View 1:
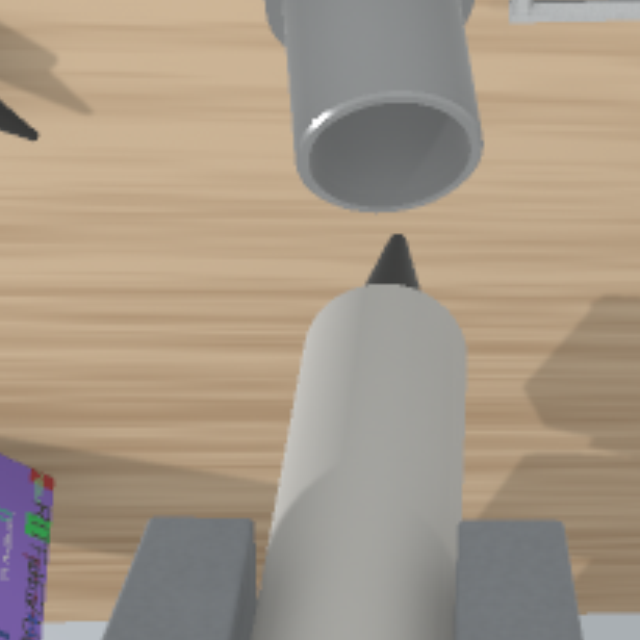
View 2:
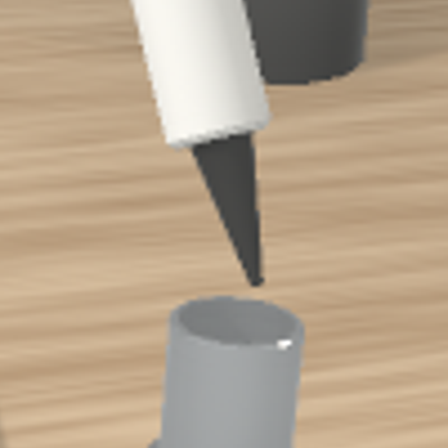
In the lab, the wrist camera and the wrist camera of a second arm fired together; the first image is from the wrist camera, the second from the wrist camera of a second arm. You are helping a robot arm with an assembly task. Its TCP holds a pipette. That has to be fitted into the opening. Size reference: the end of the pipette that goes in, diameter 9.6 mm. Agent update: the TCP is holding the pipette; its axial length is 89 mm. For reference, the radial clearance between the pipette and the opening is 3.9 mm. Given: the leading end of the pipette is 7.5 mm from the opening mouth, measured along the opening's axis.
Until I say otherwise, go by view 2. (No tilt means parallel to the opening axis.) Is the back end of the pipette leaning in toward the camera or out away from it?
away
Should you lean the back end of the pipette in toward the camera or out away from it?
toward
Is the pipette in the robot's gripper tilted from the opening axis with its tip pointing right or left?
right
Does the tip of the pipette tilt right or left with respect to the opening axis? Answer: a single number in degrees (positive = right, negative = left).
19
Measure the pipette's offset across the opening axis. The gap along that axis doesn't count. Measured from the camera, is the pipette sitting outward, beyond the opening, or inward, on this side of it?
Inward
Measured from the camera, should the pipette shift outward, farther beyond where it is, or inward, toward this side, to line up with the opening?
Outward
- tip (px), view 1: (397, 241)
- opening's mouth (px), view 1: (390, 156)
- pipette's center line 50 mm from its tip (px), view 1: (367, 528)
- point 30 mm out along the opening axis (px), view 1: (420, 396)
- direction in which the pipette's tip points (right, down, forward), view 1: [0.00, -0.32, 0.95]
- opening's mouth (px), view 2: (237, 320)
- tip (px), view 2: (257, 286)
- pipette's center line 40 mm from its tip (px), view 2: (191, 17)
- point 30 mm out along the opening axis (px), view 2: (254, 128)
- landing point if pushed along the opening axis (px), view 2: (252, 333)
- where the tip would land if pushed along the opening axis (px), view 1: (390, 186)
